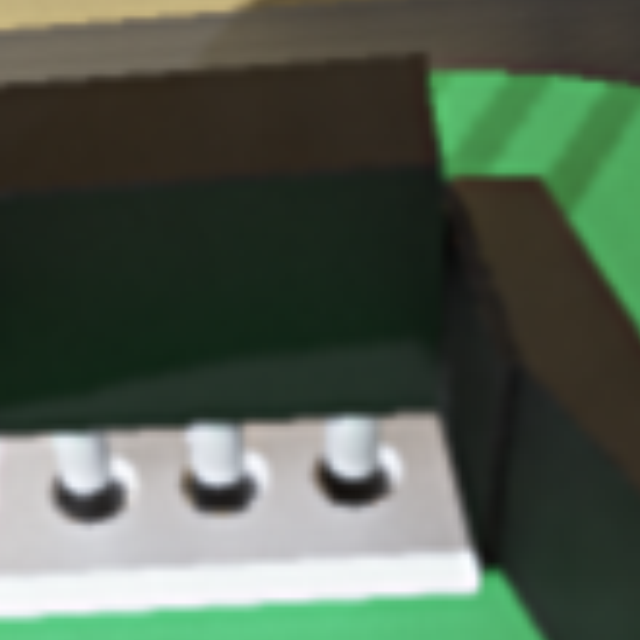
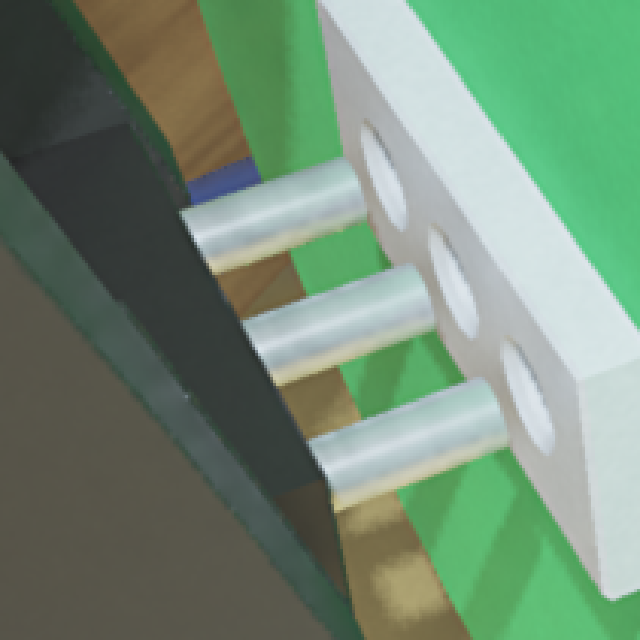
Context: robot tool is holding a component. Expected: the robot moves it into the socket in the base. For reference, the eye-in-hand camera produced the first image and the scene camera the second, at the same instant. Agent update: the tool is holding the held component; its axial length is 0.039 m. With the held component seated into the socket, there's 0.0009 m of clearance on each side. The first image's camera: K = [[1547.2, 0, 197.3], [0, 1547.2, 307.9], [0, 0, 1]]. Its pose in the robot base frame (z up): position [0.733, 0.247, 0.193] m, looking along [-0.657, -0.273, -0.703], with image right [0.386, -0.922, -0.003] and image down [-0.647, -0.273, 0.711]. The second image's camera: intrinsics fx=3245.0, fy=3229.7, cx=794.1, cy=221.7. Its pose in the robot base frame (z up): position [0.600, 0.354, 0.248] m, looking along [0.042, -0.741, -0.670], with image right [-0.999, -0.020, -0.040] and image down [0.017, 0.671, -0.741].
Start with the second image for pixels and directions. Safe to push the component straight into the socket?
Yes. It's lined up and straight, so push it straight in.
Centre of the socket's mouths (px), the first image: (223, 481)
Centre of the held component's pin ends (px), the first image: (220, 463)
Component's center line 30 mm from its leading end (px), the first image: (188, 215)
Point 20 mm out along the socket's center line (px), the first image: (202, 329)
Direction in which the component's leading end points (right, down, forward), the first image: [0.09, 0.70, 0.71]
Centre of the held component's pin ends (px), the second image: (420, 296)
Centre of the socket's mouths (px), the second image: (453, 281)
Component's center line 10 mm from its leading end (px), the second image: (274, 349)
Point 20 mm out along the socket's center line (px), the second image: (159, 388)
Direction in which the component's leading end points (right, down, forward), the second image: [0.89, -0.33, 0.31]
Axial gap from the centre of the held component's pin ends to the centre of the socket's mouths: 2.3 mm
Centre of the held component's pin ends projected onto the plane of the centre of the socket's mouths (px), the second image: (453, 284)
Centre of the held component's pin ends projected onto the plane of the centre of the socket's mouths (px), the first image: (222, 479)
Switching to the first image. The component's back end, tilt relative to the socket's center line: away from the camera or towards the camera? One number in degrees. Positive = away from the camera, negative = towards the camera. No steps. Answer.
0
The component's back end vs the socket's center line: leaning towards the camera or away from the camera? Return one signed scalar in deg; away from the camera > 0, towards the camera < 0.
0
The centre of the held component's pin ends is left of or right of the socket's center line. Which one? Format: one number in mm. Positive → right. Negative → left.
0.0
